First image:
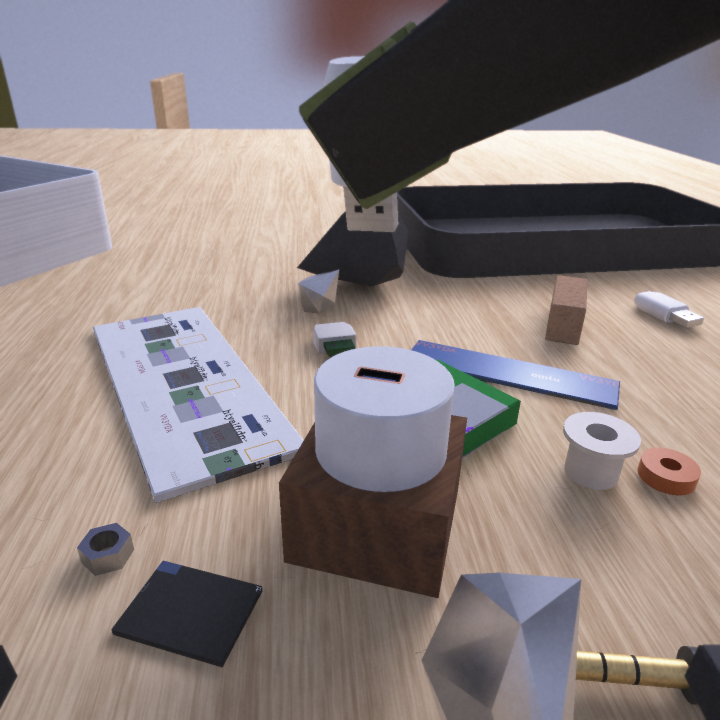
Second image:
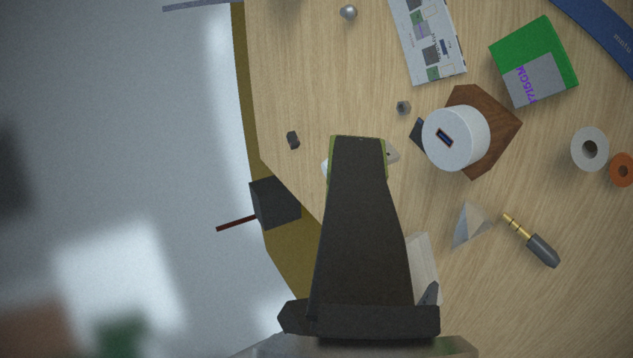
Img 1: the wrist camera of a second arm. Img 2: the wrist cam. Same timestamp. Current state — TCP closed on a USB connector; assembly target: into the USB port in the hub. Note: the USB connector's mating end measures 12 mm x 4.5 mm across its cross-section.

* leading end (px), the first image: [372, 227]
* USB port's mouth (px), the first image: [379, 375]
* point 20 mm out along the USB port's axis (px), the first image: [382, 309]
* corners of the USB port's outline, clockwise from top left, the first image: [360, 368], [402, 374], [399, 382], [356, 376]
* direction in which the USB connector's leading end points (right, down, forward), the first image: [0.08, 0.80, 0.60]
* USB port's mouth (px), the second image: [444, 137]
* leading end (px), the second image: [393, 150]
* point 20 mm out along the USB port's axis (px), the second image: [424, 144]
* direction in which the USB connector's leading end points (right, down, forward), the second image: [0.90, -0.34, 0.27]
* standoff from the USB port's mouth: 42.0 mm
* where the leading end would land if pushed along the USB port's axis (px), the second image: [440, 135]
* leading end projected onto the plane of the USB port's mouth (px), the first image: [368, 374]

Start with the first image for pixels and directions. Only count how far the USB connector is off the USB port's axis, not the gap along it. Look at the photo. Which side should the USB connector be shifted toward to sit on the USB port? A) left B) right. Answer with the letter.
B

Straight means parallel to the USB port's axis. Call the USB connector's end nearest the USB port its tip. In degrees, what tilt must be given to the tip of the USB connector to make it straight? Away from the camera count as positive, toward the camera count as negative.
-8.4°

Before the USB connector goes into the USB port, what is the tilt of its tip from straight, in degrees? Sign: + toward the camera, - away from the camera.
-8.4°

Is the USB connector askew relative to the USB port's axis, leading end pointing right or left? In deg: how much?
right, 5.4 degrees

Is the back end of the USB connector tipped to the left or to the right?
left

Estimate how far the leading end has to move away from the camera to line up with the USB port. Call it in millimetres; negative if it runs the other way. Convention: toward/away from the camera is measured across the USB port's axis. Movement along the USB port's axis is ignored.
-0.2

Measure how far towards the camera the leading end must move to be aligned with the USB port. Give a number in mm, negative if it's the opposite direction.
0.2

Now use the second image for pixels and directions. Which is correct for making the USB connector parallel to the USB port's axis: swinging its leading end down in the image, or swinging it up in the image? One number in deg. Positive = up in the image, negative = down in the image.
-2.7

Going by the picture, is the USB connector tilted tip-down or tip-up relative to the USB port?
tip-up
